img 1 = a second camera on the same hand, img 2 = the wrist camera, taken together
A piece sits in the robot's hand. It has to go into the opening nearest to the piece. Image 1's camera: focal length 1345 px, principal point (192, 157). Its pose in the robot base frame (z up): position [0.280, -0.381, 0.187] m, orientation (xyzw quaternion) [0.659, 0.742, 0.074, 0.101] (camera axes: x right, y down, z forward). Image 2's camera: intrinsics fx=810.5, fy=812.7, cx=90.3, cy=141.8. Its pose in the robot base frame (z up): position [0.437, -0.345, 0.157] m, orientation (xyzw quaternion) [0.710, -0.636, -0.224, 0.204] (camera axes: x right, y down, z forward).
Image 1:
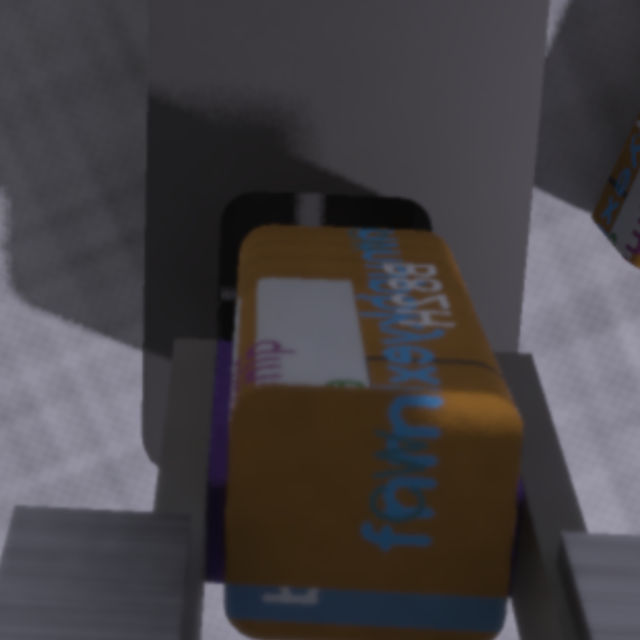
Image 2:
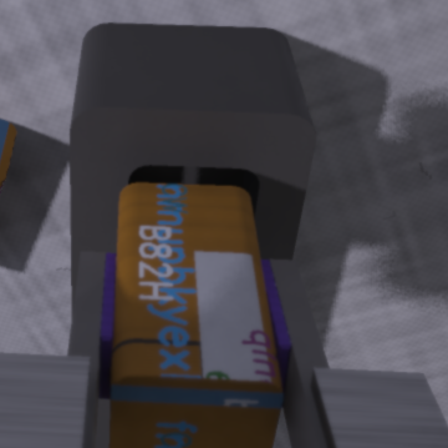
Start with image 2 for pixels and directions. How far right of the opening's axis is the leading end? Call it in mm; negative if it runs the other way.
-1.9

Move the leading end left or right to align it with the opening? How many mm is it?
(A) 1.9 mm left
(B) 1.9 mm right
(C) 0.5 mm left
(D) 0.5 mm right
B

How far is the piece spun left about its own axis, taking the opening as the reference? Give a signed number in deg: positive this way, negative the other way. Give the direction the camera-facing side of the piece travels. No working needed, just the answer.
0

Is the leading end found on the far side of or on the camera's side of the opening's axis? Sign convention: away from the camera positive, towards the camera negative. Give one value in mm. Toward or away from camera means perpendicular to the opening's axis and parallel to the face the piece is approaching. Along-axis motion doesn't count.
-1.6
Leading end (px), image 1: (341, 327)
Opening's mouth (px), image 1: (322, 295)
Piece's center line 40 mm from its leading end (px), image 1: (366, 499)
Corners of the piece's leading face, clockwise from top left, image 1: (240, 223), (454, 231), (439, 428), (234, 419)
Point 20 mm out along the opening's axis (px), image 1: (330, 360)
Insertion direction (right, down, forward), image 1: [0.05, -0.24, 0.97]
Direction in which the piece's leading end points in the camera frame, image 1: [0.05, -0.25, 0.97]
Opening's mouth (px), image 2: (190, 217)
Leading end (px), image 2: (181, 234)
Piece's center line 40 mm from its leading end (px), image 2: (190, 411)
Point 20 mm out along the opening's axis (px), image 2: (195, 290)
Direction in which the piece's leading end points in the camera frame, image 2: [0.06, -0.57, 0.82]
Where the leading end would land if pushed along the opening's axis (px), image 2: (180, 211)
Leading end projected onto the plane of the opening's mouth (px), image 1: (338, 307)
